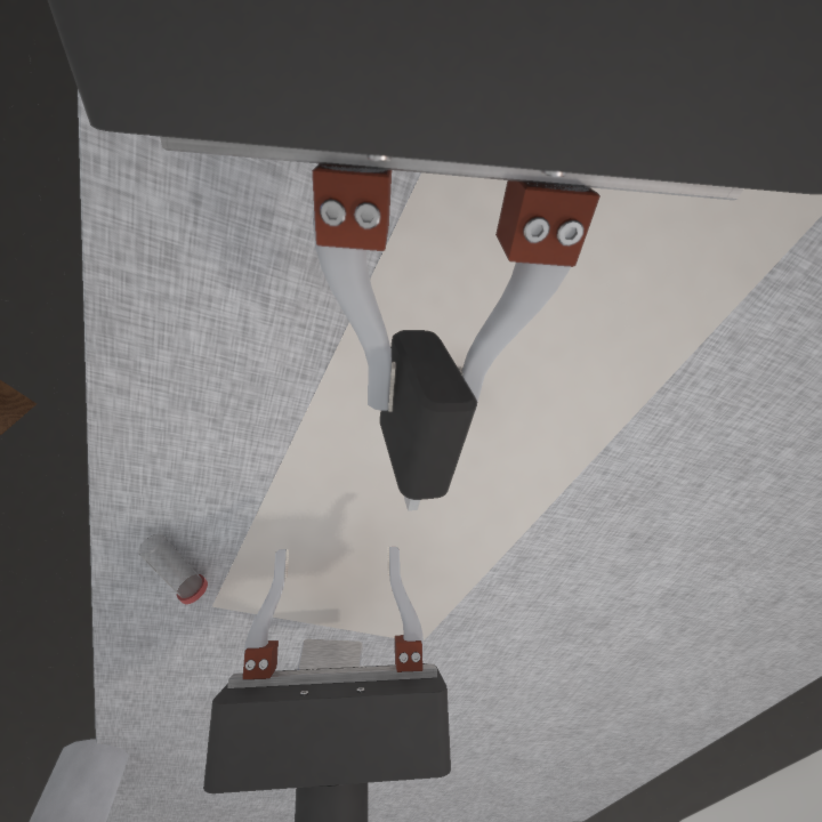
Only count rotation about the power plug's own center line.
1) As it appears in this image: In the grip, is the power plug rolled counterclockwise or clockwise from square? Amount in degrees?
Counterclockwise, 15 deg
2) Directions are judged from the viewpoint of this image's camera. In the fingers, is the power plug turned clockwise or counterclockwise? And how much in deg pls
Counterclockwise, 15 deg
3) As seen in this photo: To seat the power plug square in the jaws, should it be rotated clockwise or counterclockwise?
Clockwise
